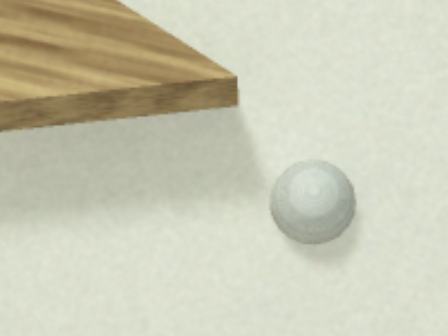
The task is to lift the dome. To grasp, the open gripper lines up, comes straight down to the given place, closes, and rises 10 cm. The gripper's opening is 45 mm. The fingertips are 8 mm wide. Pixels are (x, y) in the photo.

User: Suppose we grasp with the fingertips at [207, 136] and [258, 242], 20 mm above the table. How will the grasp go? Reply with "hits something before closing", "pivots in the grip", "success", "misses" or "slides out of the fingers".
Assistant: misses
